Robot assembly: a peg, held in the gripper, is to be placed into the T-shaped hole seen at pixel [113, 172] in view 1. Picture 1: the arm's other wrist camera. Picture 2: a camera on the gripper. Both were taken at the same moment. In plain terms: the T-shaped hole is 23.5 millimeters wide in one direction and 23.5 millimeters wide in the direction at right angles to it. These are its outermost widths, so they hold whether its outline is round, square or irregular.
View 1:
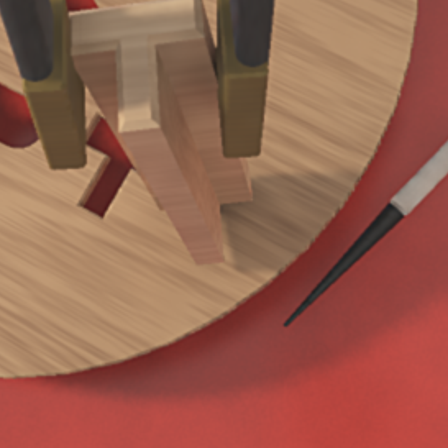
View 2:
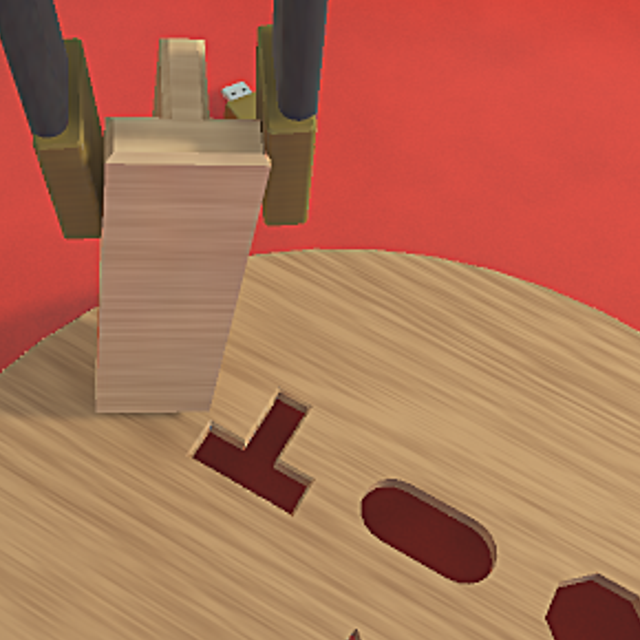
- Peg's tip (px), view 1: [207, 220]
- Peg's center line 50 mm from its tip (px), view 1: [173, 146]
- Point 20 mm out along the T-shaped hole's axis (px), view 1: [95, 151]
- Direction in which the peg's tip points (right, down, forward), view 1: [0.17, 0.32, 0.93]
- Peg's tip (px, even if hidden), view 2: [151, 363]
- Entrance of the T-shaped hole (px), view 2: [267, 439]
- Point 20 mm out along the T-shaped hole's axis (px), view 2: [281, 390]
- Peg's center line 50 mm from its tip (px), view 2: [167, 235]
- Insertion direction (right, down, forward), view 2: [-0.09, 0.60, 0.80]
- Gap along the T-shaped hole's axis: 4.0 mm
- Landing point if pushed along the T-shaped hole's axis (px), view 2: [150, 373]
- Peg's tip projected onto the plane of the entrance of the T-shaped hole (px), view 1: [209, 223]
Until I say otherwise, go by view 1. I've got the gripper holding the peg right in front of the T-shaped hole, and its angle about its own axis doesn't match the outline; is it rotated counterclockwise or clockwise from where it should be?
It's rotated 34° counterclockwise from where it should be.
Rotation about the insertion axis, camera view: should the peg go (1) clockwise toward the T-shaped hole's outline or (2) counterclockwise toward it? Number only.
1
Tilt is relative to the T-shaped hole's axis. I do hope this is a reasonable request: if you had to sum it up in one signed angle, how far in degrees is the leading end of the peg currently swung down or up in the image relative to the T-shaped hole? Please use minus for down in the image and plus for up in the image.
-6°
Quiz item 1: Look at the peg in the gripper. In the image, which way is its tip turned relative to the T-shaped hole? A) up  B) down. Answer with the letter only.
B
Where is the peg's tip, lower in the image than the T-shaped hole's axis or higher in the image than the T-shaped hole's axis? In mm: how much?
Lower, 14.2 mm
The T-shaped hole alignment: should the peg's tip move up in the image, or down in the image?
Up
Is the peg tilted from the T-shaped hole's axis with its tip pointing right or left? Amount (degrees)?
Right, 1°
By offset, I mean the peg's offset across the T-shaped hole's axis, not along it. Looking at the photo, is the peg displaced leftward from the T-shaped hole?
No
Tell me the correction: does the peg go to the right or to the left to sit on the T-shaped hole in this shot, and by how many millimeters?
To the left, 24.9 millimeters
